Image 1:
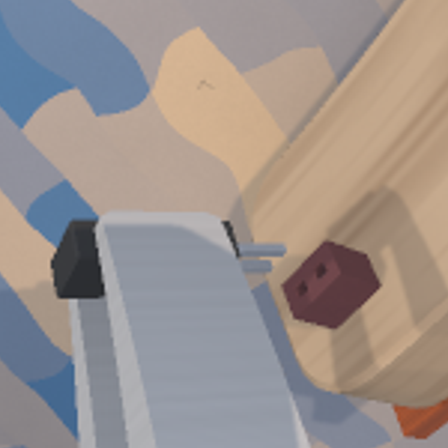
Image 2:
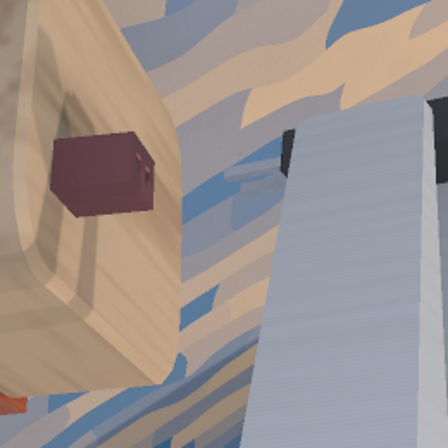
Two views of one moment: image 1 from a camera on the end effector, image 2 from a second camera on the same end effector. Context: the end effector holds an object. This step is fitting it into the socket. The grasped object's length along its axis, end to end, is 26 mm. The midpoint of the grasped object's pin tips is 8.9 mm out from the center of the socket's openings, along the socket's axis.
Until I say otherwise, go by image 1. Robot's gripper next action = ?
Swing the object's back end 14 degrees toward the top of the picture and 11 degrees toward the viewer, pivoting on its tip. Roll it 9 degrees anticlockwise, as seen from its back end. Shift the object 1.2 mm toward the bottom of the picture and 2.5 mm away from the viewer. Then guide it straight in.
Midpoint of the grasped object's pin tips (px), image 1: [276, 258]
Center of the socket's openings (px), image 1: [310, 279]
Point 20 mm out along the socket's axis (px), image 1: [187, 243]
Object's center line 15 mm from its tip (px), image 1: [158, 259]
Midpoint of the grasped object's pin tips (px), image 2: [234, 182]
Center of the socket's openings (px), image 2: [143, 171]
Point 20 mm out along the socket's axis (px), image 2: [338, 151]
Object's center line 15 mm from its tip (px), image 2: [368, 155]
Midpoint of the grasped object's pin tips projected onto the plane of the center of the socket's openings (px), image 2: [149, 191]
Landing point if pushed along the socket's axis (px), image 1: [327, 274]
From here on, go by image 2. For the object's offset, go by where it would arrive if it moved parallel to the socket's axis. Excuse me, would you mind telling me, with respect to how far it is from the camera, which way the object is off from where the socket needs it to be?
Too far from the camera
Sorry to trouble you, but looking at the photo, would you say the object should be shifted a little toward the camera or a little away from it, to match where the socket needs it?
toward
